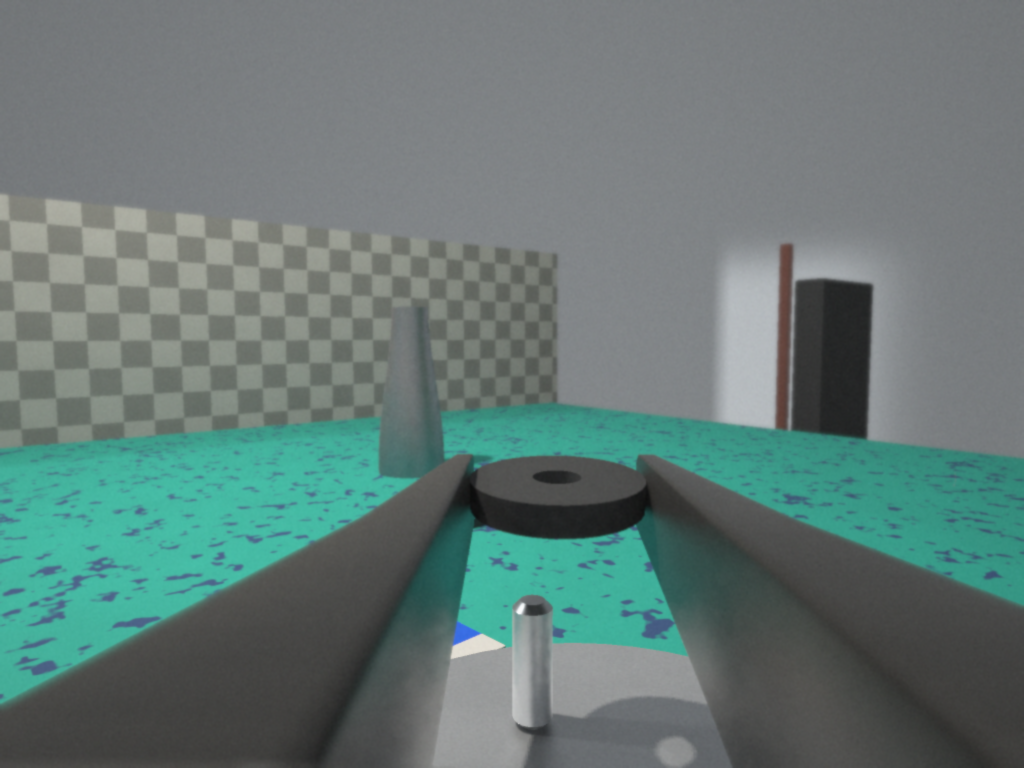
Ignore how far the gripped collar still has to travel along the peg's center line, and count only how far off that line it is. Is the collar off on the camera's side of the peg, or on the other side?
the camera's side
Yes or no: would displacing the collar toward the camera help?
No
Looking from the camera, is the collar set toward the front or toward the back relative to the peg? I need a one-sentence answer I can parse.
It is set toward the front.
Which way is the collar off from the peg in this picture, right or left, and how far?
Right, 5.3 mm
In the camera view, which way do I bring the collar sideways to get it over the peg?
To the left
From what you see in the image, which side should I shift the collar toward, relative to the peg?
The left
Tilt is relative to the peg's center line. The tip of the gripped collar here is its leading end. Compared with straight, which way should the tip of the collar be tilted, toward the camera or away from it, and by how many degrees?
Toward the camera, 4°
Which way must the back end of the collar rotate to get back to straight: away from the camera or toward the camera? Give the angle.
Away from the camera, 4°
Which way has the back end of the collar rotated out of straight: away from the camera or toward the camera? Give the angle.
Toward the camera, 4°
